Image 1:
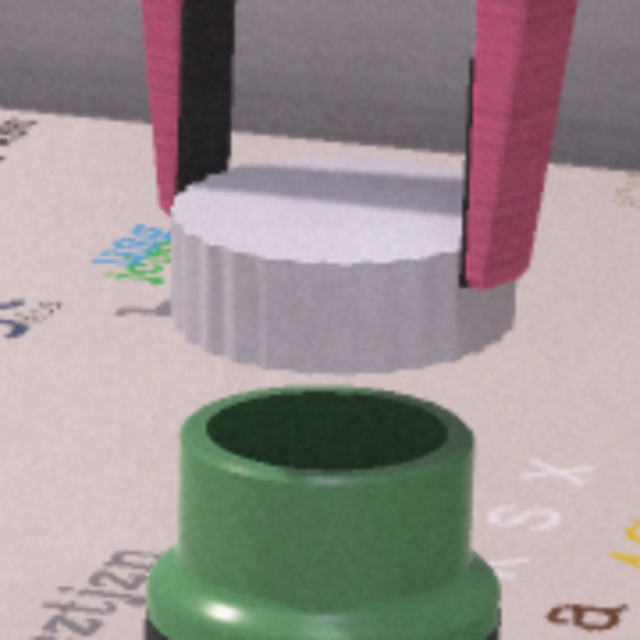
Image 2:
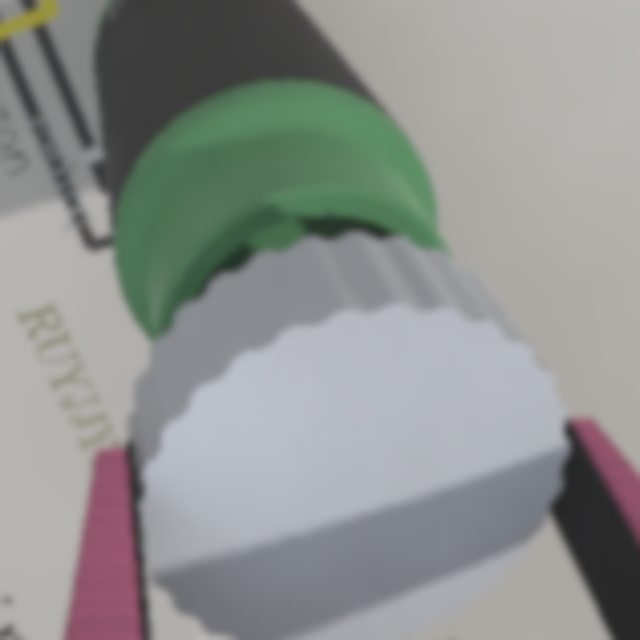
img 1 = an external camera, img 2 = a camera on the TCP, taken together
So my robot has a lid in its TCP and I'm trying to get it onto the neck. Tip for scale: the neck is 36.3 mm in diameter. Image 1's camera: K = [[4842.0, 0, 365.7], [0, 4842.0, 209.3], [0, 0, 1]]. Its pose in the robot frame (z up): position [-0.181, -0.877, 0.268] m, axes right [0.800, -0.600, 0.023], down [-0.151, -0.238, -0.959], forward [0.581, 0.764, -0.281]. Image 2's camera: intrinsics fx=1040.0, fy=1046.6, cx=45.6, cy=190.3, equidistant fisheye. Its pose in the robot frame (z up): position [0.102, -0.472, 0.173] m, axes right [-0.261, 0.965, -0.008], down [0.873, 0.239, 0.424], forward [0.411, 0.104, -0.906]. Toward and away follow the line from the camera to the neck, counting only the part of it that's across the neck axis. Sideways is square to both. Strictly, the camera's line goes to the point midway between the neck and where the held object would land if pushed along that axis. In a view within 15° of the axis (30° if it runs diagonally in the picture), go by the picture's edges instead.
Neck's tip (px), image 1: (327, 430)
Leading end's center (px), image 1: (343, 315)
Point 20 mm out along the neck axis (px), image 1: (330, 274)
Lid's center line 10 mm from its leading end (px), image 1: (343, 238)
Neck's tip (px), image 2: (313, 331)
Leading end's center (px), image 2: (329, 417)
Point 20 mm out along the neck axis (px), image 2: (355, 441)
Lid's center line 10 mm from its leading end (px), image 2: (351, 477)
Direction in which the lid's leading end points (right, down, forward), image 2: [0.01, -0.39, 0.92]
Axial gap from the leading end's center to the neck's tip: 14.7 mm
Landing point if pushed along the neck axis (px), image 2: (301, 339)
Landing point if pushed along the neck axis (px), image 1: (341, 430)

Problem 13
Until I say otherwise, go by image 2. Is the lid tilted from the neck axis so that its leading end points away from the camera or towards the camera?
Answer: Away

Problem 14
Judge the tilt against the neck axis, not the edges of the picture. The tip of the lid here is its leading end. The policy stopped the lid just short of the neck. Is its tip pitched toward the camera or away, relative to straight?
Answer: Its tip is pitched away from the camera.

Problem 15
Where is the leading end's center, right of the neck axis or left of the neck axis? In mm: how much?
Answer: Left, 1.6 mm

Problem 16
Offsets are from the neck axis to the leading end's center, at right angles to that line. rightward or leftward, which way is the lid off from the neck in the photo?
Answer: leftward

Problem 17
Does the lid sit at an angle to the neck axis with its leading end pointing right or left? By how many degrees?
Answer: Left, 1 deg

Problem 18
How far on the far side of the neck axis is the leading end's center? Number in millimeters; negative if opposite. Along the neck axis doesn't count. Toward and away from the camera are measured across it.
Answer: 0.4
